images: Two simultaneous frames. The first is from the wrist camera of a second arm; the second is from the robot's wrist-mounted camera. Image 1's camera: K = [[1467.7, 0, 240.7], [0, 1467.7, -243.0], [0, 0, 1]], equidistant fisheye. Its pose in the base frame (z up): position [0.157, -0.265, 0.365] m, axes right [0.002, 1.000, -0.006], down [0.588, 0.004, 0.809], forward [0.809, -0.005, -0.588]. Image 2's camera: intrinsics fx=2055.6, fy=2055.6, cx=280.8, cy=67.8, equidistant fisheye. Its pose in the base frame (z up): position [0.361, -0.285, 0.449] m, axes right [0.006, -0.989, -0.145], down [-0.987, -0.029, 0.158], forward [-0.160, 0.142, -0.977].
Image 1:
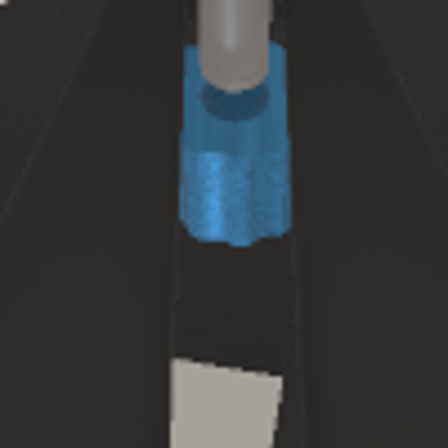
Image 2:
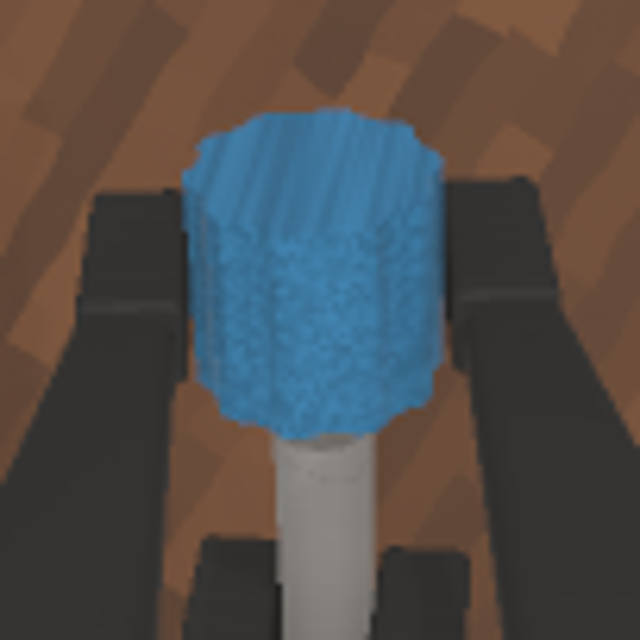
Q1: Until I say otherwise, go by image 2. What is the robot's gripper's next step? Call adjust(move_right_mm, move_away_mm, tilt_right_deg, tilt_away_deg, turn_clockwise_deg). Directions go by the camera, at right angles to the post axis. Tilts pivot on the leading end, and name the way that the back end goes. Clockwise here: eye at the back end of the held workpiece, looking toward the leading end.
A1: adjust(0.0, 0.0, 0, 0, 0)
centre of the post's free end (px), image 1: (234, 65)
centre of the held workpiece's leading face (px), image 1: (235, 95)
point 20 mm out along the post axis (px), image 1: (235, 172)
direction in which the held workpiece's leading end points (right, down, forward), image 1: [0.00, -0.80, -0.59]
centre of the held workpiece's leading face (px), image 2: (319, 366)
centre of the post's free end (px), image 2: (322, 420)
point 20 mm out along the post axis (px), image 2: (314, 199)
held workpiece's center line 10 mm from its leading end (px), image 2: (315, 255)
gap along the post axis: 5.2 mm
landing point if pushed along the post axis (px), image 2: (321, 421)
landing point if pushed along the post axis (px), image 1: (235, 65)
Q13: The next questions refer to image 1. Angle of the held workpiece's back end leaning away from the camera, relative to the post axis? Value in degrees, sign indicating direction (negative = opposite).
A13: 0
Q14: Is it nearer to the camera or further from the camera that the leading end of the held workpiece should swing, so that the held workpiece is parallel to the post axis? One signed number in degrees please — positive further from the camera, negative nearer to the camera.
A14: 0
